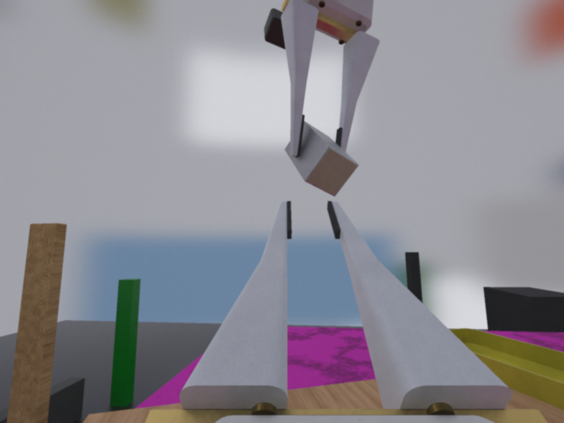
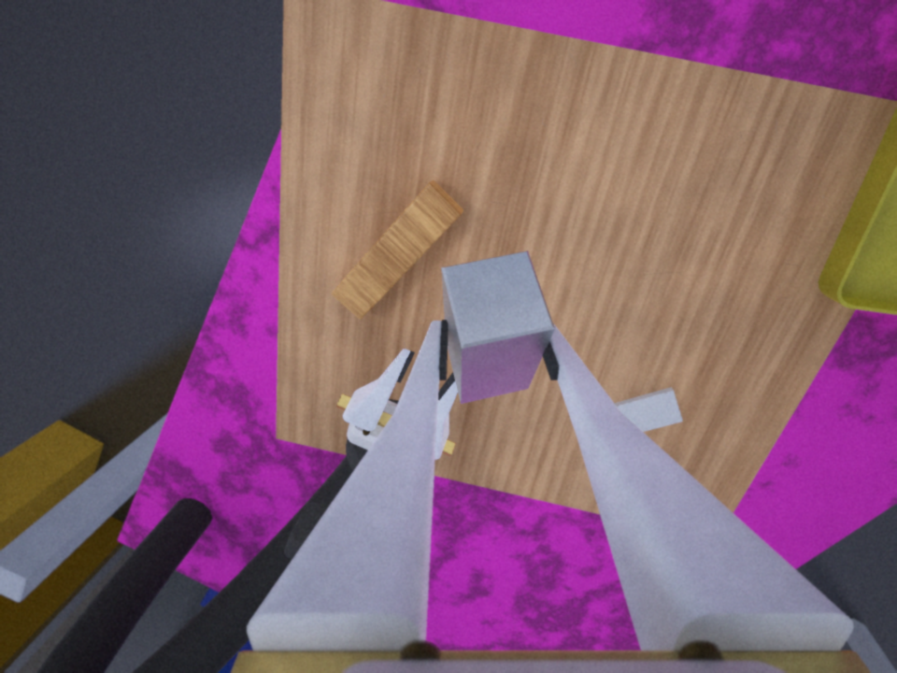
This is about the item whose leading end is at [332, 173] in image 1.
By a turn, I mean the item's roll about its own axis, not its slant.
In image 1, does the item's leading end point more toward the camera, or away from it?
Toward

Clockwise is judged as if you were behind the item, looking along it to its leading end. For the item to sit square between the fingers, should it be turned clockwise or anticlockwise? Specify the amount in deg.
Clockwise, 13 degrees

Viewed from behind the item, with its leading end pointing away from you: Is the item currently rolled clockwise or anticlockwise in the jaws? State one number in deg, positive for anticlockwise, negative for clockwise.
13

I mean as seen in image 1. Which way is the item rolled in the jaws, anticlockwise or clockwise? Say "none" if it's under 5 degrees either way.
Clockwise

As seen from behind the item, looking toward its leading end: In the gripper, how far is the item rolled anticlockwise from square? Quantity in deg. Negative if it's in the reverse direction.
13

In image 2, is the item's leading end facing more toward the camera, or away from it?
Away
